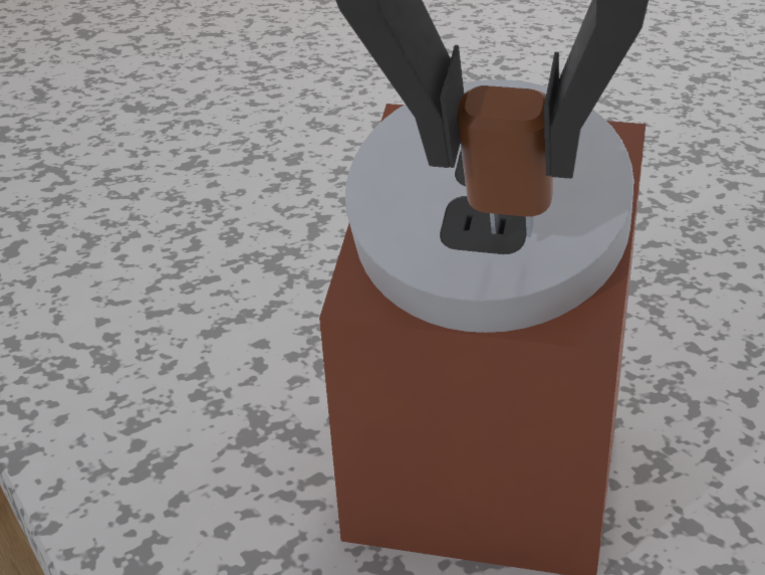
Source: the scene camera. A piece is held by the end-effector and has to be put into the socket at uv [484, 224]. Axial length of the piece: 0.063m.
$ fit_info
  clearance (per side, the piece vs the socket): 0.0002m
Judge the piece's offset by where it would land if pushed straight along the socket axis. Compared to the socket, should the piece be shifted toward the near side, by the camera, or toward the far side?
Toward the far side, 7 mm.
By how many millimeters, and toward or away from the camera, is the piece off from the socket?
7 mm toward the camera.
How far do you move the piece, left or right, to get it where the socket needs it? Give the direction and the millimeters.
10 mm left
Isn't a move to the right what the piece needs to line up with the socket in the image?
No
